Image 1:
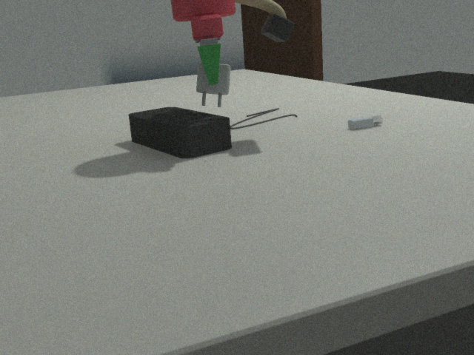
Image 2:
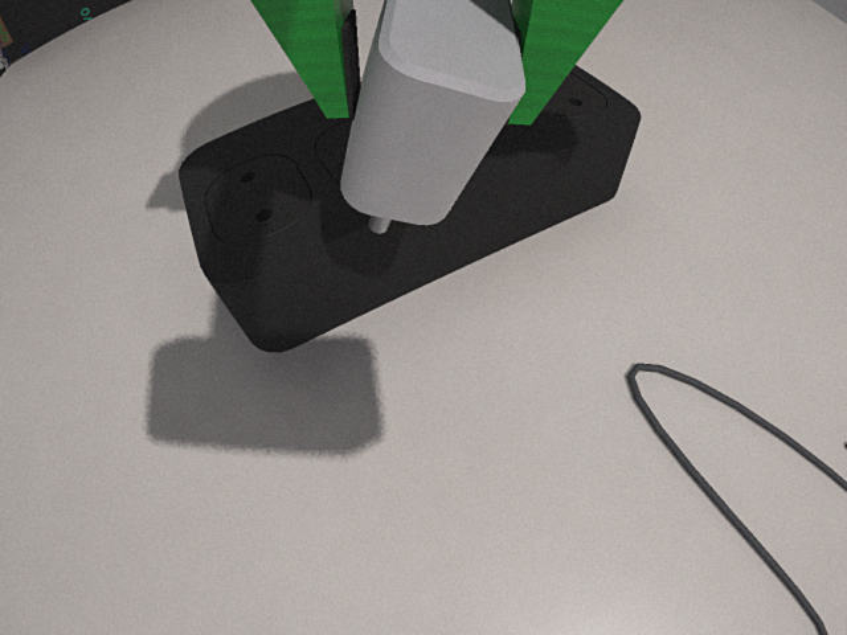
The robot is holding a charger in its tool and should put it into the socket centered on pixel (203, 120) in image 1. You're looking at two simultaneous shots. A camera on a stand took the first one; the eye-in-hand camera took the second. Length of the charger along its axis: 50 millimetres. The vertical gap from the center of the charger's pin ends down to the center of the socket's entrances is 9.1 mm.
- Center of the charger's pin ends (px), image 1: [211, 106]
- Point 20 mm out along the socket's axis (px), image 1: [201, 102]
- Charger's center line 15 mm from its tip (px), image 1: [212, 94]
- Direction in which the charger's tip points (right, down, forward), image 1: [-0.07, 1.00, -0.07]
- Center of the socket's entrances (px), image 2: [255, 195]
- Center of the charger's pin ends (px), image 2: [381, 191]
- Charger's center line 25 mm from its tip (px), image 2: [411, 116]
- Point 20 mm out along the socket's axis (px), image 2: [231, 138]
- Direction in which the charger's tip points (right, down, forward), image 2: [-0.28, 0.33, 0.90]
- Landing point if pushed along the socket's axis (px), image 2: [386, 219]
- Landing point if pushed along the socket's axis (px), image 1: [212, 113]
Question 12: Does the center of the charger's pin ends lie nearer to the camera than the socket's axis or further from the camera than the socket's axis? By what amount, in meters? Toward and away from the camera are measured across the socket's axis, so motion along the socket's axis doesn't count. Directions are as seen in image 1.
Further, 0.038 m
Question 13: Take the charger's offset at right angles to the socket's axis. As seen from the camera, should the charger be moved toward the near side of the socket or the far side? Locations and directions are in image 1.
near
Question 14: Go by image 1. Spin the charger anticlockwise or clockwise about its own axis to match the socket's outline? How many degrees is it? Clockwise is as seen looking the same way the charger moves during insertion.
Anticlockwise, 30.5 deg
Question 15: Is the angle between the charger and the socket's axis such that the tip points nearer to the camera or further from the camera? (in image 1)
Nearer
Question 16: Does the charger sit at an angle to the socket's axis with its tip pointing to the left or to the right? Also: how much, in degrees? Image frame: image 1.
Left, 9.1 deg
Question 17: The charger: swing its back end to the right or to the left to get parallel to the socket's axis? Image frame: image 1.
Left
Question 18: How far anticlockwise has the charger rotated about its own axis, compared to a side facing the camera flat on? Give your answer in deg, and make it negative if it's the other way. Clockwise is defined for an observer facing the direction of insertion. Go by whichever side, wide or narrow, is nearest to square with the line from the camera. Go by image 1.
+1.1
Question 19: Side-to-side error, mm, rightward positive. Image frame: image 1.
11 mm
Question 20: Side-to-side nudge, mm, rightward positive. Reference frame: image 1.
-11 mm
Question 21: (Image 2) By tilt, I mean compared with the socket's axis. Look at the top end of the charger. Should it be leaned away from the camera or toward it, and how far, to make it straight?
Away from the camera, 16.6 degrees
